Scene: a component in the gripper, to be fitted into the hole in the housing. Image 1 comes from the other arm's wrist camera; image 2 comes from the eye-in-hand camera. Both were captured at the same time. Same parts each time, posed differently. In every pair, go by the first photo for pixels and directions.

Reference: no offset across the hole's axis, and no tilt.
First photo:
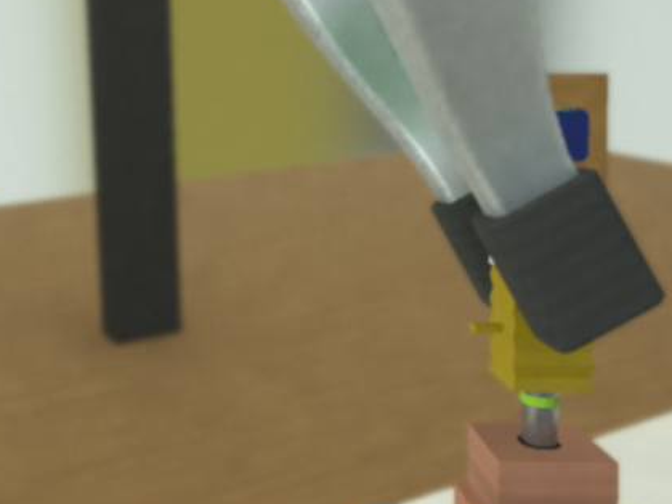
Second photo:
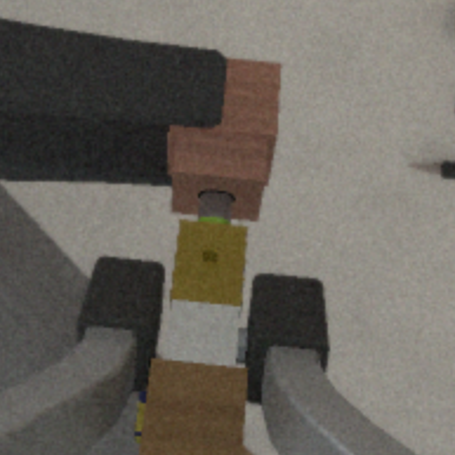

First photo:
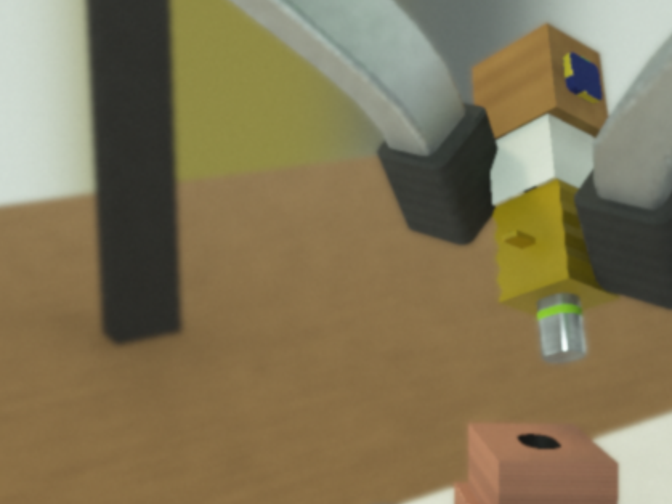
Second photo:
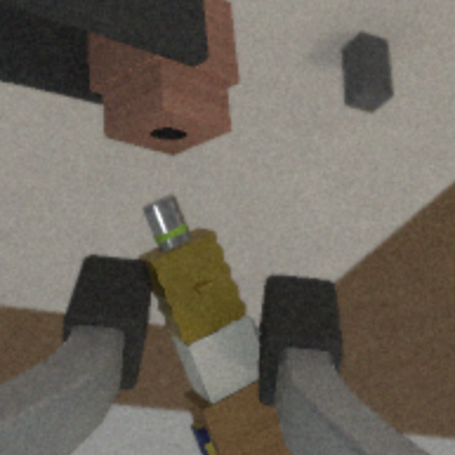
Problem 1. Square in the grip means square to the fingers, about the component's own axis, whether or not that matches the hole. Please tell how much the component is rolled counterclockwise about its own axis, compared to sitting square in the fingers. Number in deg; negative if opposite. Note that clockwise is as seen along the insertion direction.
-20
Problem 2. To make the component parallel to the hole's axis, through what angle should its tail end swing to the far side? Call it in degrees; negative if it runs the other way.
-30

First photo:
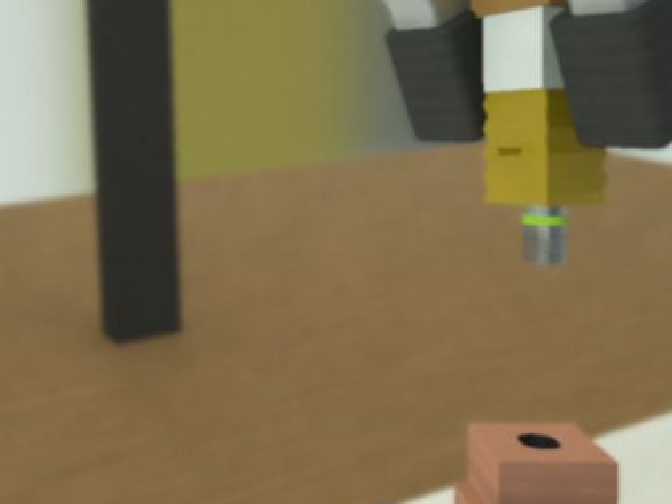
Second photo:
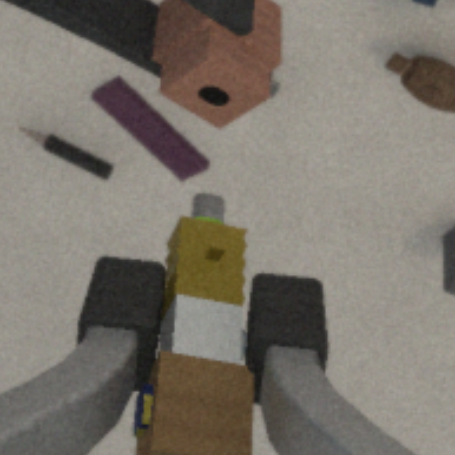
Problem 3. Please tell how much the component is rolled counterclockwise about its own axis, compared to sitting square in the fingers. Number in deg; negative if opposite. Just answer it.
-13
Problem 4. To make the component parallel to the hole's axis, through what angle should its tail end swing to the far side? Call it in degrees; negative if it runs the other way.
1

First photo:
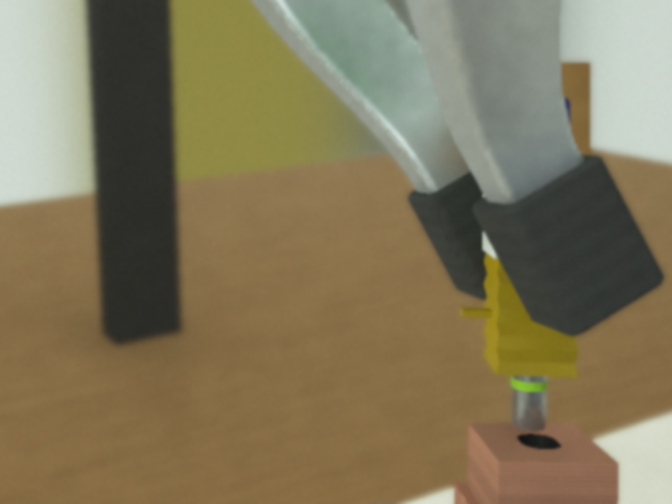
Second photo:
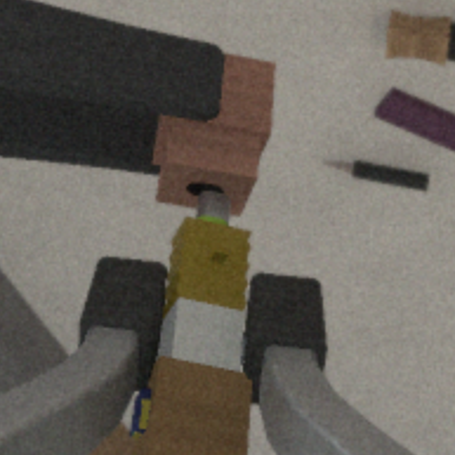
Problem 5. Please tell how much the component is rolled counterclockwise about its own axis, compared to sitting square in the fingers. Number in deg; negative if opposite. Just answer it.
-14
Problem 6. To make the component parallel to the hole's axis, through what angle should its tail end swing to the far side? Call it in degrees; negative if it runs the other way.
0

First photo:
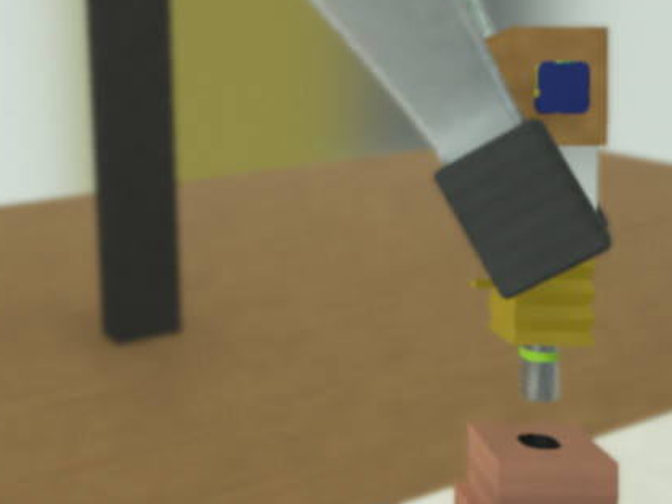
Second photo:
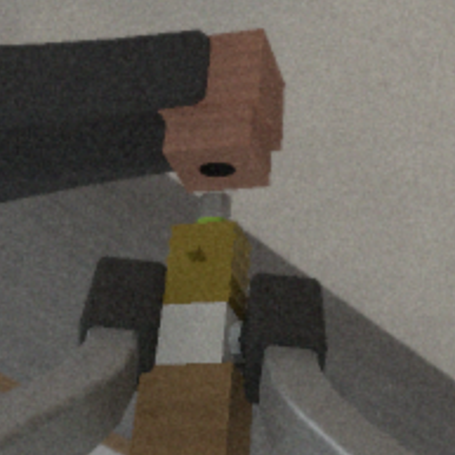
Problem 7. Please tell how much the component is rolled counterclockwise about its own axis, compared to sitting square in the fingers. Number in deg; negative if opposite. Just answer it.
21
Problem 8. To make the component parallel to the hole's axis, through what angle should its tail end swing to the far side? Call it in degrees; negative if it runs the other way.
0

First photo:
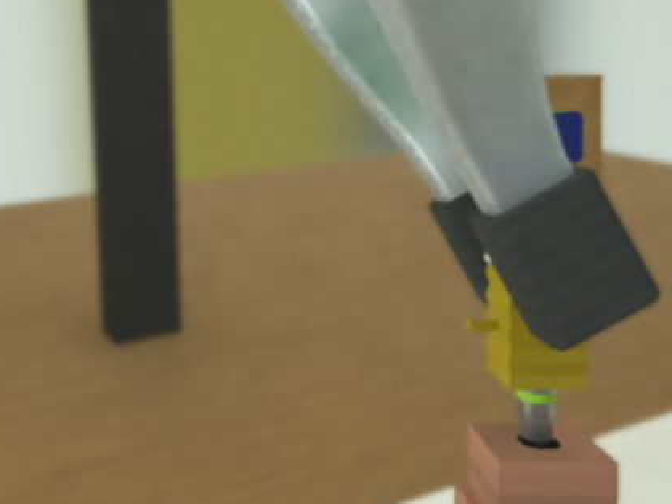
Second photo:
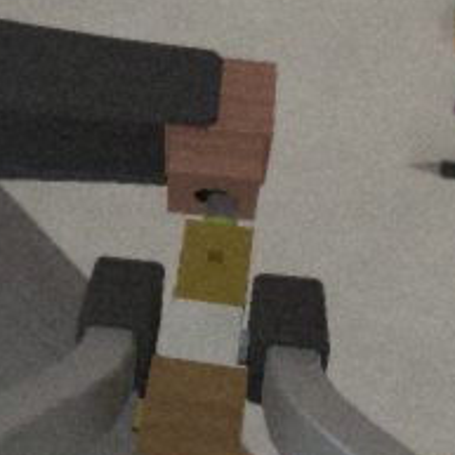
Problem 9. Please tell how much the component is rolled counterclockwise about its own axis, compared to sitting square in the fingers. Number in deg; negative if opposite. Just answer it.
0
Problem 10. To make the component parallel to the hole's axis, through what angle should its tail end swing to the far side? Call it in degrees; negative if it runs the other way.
2
